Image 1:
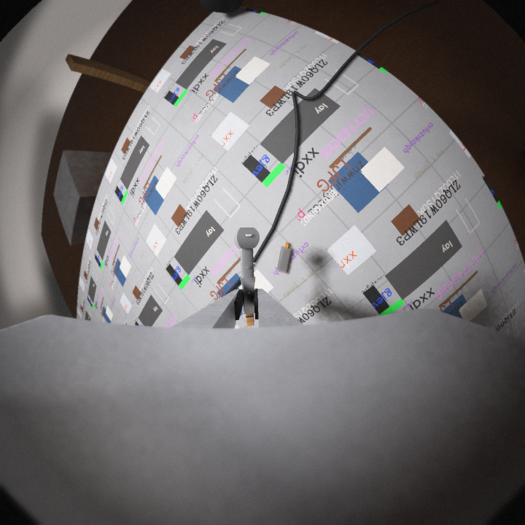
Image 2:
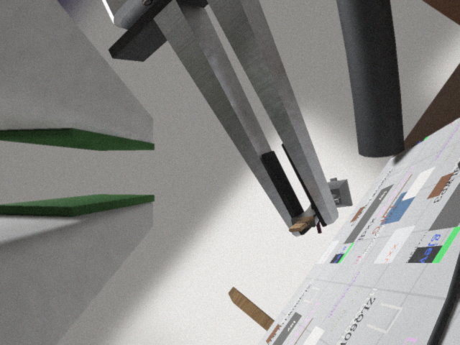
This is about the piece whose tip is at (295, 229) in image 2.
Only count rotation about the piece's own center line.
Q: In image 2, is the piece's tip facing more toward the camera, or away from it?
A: toward
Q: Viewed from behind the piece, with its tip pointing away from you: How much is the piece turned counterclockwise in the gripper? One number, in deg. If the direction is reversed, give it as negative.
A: 15
